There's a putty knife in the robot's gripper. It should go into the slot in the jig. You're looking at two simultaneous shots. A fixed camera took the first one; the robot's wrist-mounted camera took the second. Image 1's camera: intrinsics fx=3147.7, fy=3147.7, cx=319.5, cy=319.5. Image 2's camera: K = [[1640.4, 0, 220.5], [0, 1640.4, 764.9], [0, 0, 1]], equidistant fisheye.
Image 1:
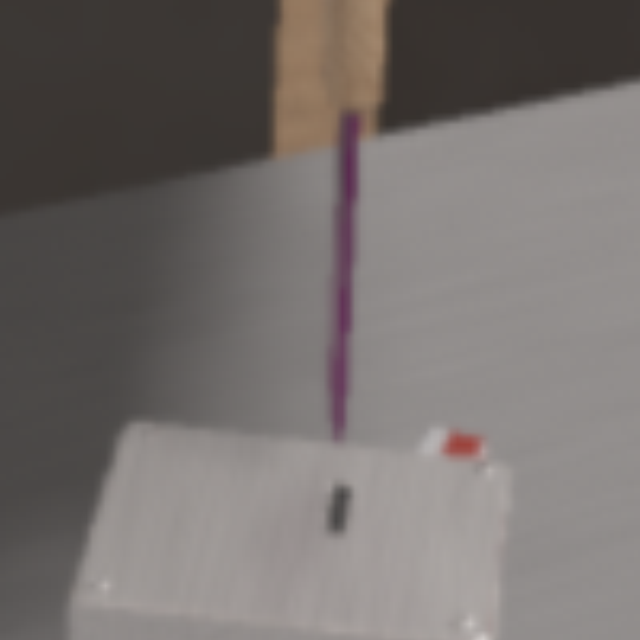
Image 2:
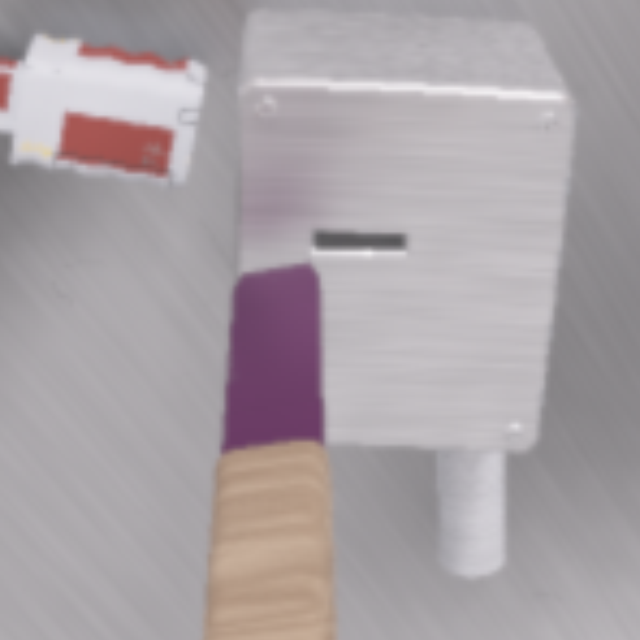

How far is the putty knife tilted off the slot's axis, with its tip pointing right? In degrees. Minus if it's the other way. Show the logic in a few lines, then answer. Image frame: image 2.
Tip at (277, 269)
50 mm back along its center line: (274, 391)
If it were straight, that would be at (276, 387)
The difference has a component of 1.6 px left
At about 5.94 px/mm, that's 1.6 / 5.94 = 0.3 mm
Its rear end leans asin(0.3 / 50) = 0° that way
Answer: 0
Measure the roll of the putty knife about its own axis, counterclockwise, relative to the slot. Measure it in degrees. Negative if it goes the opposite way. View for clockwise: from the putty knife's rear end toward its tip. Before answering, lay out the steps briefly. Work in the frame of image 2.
Across its tip, its midline runs from (243, 275) to (310, 264)
Matched to the slot, that would run from (242, 268) to (311, 271)
So it's rolled about 12° counterclockwise
Answer: 12
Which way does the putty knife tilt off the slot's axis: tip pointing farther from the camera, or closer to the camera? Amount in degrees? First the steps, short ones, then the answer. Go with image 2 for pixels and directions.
Tip at (277, 269)
50 mm back along its center line: (274, 391)
If it were straight, that would be at (276, 387)
The difference has a component of 4.1 px farther from the camera
At about 5.23 px/mm, that's 4.1 / 5.23 = 0.8 mm
Its rear end leans asin(0.8 / 50) = 1° that way, so its tip points closer to the camera
Answer: Closer, 1 degree
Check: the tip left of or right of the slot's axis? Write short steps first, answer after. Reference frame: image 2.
Tip at (277, 269), slot at (360, 242)
Gap along the axis ≈ 8.5 mm
Pushed straight in, it lands at (277, 253)
Its miss has a component of 83.5 px left
Scale that way ≈ 5.04 px/mm
Offset = 83.5 / 5.04 = 16.6 mm
Answer: Left
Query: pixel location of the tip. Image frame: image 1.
(334, 427)
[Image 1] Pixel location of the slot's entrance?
(337, 508)
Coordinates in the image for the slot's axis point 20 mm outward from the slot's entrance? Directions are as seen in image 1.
(343, 423)
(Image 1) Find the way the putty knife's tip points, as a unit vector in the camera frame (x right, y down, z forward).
[-0.04, 0.87, 0.50]
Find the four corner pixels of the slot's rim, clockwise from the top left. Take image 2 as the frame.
(314, 231), (407, 235), (405, 254), (313, 250)
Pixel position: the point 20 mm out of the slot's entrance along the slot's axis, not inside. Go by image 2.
(364, 282)
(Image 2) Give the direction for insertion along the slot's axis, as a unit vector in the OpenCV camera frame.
[0.03, -0.65, 0.76]
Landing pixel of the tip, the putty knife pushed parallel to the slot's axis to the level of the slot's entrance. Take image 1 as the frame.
(332, 462)
